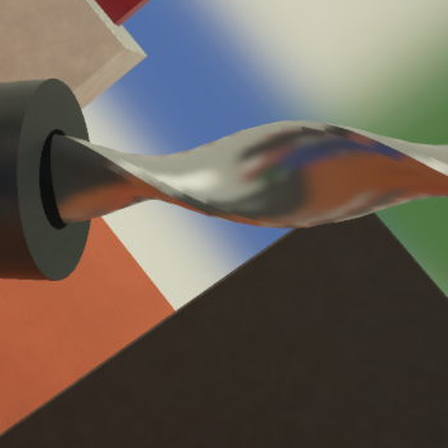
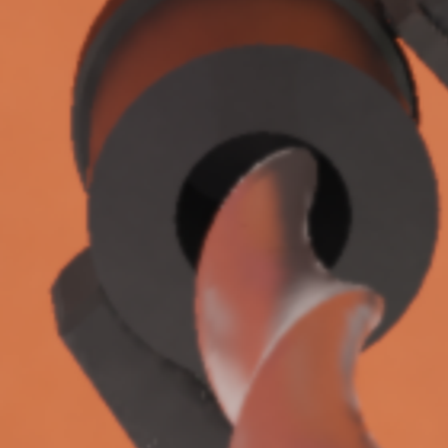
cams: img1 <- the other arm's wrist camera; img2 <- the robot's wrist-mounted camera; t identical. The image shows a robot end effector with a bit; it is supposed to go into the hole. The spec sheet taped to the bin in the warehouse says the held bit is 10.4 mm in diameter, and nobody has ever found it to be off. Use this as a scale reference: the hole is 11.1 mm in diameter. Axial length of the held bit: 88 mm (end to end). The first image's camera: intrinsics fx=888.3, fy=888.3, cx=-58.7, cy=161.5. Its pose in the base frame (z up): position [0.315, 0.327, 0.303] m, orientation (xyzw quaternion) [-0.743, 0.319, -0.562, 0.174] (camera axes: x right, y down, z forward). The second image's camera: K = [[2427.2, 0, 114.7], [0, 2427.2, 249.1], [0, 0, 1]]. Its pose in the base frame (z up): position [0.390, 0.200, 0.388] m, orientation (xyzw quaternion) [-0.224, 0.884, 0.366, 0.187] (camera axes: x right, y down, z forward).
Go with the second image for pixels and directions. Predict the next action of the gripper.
It's lined up and straight, so guide it straight in.
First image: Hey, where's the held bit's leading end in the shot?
(61, 179)
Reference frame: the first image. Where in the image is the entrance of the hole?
(59, 179)
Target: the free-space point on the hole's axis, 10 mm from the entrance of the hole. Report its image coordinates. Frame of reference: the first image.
(148, 177)
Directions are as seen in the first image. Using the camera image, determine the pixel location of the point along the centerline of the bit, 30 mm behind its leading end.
(360, 172)
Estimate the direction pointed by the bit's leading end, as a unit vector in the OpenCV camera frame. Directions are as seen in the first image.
[-0.85, 0.03, 0.52]
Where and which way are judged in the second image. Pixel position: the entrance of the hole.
(263, 217)
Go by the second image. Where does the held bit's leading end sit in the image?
(263, 218)
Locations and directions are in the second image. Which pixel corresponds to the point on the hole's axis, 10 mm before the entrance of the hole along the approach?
(272, 265)
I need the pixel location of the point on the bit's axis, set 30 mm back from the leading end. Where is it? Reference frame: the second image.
(310, 399)
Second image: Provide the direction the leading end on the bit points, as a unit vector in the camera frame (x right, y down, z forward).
[-0.02, -0.32, 0.95]
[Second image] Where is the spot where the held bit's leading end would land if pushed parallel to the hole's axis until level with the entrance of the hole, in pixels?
(263, 217)
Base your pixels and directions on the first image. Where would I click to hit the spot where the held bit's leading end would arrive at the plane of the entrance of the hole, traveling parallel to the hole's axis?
(59, 179)
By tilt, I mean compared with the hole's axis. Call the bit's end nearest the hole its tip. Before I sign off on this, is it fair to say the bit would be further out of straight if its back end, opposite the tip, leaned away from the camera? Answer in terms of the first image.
No
